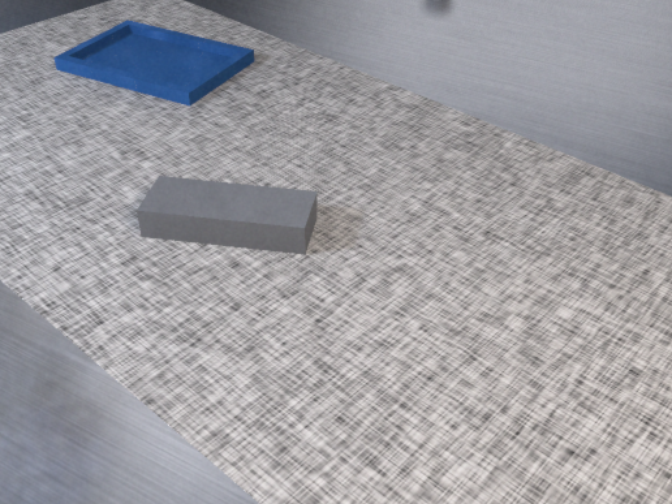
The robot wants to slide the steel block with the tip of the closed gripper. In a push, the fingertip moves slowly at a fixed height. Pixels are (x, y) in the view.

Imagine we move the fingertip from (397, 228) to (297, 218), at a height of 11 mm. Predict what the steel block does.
It slides along with almost no turn.
